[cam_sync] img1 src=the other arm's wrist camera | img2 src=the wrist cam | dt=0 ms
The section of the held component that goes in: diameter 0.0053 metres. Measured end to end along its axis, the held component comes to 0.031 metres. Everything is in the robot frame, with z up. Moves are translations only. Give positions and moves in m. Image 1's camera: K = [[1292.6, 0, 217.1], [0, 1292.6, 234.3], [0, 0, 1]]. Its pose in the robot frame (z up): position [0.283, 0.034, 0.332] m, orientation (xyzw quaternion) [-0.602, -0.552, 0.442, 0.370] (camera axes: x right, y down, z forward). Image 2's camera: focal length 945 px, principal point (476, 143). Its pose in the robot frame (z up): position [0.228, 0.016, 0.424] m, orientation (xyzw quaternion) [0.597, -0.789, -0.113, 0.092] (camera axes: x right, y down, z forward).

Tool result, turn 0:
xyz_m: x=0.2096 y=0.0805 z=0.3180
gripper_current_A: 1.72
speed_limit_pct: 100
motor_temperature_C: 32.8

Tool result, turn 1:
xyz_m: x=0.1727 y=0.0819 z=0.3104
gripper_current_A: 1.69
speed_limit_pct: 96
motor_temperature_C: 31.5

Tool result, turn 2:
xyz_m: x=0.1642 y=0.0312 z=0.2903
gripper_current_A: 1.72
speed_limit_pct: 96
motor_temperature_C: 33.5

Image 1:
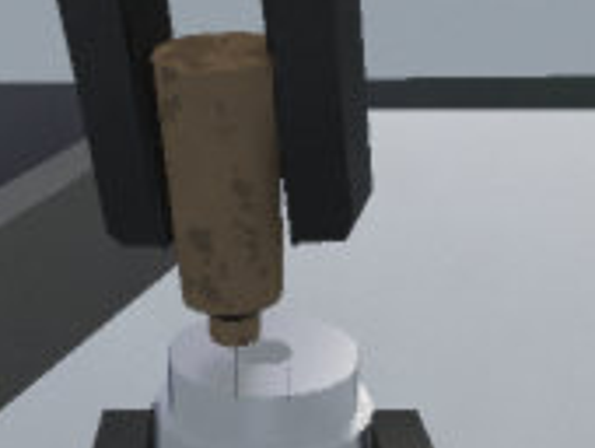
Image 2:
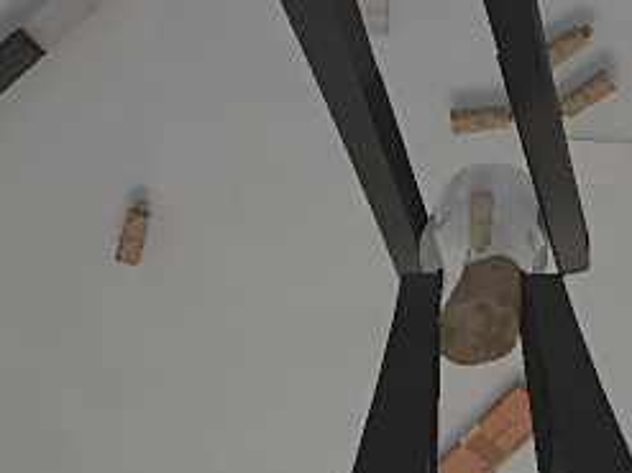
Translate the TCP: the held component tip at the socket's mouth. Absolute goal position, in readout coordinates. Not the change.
x=0.1641 y=0.0339 z=0.2880

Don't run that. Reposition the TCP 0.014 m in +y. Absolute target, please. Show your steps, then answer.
Now at x=0.1642 y=0.0312 z=0.2903
Move by x=0.0000 y=0.0140 z=0.0000
x: 0.1642 + 0.0000 = 0.1642
y: 0.0312 + 0.0140 = 0.0452
z: 0.2903 + 0.0000 = 0.2903
=> x=0.1642 y=0.0452 z=0.2903

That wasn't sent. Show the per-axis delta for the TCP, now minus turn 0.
x=-0.0454 y=-0.0493 z=-0.0277

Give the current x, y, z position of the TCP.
x=0.1642 y=0.0312 z=0.2903
